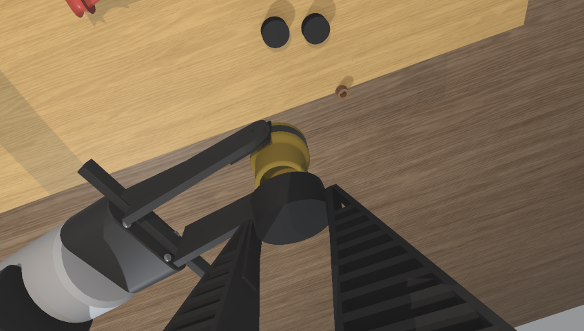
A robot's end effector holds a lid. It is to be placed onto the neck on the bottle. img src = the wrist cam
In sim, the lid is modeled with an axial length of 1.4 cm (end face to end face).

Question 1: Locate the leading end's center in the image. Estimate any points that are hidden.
(287, 196)
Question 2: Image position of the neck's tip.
(282, 185)
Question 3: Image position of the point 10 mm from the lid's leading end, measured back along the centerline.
(293, 216)
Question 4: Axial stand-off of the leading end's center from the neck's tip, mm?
24.3 mm
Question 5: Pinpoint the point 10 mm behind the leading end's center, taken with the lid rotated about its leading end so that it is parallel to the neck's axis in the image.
(288, 211)
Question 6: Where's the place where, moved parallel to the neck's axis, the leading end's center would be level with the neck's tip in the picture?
(283, 166)
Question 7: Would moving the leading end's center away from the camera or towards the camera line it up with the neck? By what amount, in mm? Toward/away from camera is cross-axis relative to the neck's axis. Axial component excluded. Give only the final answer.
10.9 mm away
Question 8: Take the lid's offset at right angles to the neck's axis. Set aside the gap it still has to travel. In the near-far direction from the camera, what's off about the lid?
It's too near the camera.
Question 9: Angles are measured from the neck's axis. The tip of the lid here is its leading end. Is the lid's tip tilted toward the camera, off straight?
Yes.
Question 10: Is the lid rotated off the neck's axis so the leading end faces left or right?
left
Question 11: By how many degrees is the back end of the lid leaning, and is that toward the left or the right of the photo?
9.5°, toward the right.
